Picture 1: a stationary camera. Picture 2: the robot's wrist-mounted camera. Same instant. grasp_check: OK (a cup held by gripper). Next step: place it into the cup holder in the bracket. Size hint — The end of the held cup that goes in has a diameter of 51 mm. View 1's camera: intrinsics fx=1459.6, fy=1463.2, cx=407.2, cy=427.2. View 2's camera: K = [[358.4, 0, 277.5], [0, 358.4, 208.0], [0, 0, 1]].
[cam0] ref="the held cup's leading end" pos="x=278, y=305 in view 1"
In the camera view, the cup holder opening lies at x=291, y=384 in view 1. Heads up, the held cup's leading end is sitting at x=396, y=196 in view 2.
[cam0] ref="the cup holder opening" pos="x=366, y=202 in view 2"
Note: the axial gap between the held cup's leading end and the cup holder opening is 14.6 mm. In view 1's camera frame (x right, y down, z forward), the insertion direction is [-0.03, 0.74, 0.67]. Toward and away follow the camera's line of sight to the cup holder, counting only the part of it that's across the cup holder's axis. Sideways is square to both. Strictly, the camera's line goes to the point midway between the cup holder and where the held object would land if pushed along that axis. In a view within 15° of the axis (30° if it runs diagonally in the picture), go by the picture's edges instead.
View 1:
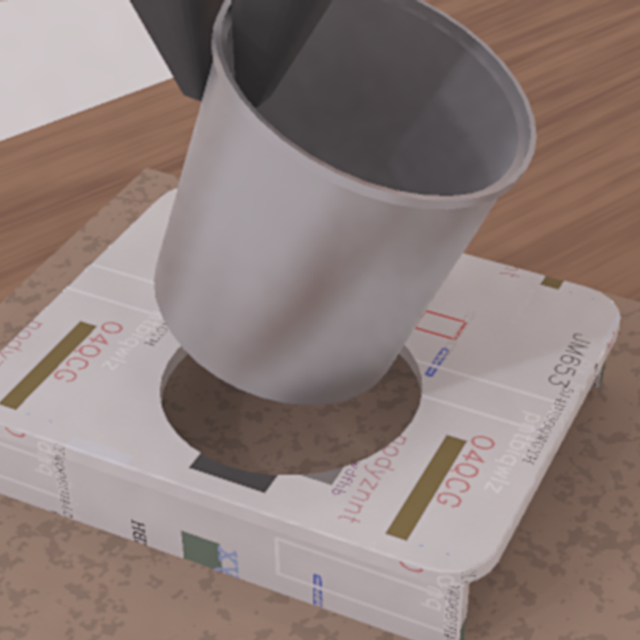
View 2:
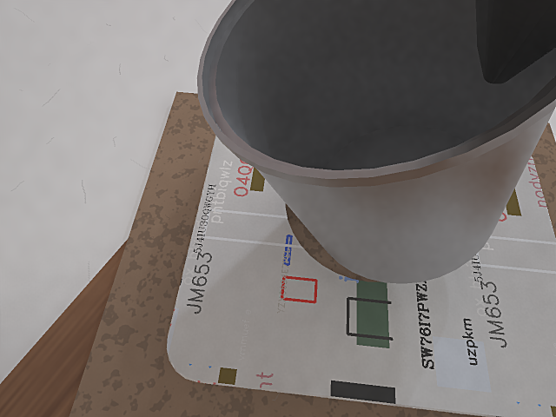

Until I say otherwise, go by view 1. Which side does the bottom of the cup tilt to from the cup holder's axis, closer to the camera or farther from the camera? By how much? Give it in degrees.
Farther, 9°
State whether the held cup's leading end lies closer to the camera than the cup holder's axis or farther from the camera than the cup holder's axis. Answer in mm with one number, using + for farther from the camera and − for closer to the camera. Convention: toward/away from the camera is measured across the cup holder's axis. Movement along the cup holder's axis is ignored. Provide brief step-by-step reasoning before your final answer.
View 1: bottom at x=278, y=305, cup holder at x=291, y=384
View 2: bottom at x=396, y=196, cup holder at x=366, y=202
Let g be the gap along the axis, d the offset away from view 1's camera, and s the offset to the right in view 1
s ≈ -2.1 mm
In view 1 it looks 15.9 mm out along the axis: 0.76 g + 0.65 d = 15.9
In view 2 it looks 5.1 mm out along the axis: 0.53 g - 0.55 d - 0.65 s = 5.1
Solving: g = 14.7 mm, d = 7.3 mm
Answer: 7.3
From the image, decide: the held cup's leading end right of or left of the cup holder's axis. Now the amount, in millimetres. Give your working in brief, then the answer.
Bottom at x=278, y=305, cup holder at x=291, y=384
Gap along the axis ≈ 14.6 mm
Pushed straight in, it lands at x=280, y=361
Its miss has a component of 10.1 px left
Scale that way ≈ 4.87 px/mm
Offset = 10.1 / 4.87 = 2.1 mm
Answer: Left, 2.1 mm
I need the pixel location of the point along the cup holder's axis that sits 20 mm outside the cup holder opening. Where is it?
x=289, y=305
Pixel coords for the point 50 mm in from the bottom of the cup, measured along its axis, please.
x=364, y=116
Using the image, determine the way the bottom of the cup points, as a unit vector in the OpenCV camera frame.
[-0.36, 0.61, 0.70]
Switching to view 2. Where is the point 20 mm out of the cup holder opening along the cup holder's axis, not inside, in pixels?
x=382, y=168
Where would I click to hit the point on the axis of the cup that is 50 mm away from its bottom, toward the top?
x=373, y=57
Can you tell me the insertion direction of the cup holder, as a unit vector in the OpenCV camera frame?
[-0.01, 0.47, 0.88]
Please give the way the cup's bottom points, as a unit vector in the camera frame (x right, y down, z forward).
[0.35, 0.45, 0.82]
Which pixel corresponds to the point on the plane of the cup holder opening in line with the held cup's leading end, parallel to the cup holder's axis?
x=383, y=219
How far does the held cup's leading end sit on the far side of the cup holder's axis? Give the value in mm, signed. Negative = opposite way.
-2.8
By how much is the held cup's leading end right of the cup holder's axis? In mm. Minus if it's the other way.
7.1
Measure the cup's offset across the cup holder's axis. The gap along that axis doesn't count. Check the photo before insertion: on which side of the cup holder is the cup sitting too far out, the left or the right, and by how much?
The right, 7.1 mm
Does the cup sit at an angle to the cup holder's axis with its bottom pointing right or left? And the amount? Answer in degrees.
Right, 18°
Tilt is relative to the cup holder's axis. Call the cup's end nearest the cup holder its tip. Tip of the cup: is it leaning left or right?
Right.
